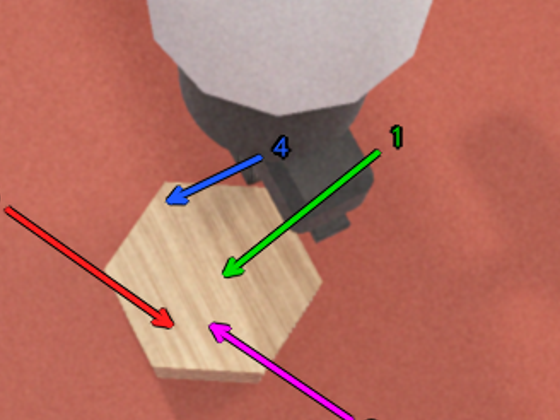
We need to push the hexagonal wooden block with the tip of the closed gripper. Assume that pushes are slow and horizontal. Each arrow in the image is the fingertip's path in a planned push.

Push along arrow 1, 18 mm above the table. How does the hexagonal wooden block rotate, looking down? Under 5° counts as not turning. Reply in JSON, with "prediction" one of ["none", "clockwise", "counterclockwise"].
{"prediction": "none"}
